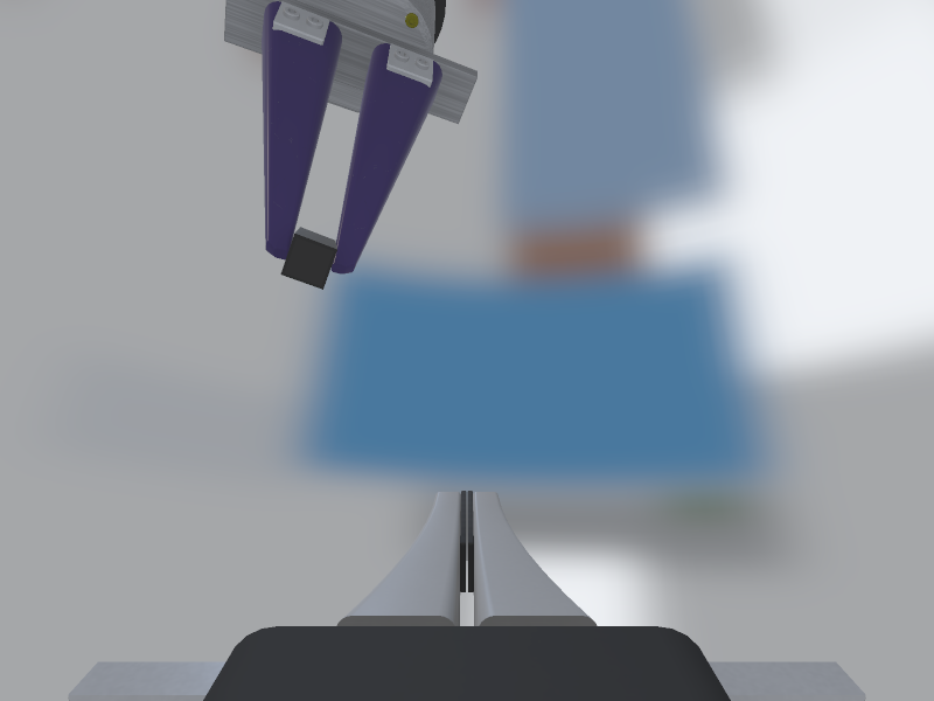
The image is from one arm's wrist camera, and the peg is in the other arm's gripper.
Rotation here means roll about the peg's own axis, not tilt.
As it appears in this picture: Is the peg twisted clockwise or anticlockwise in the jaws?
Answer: clockwise
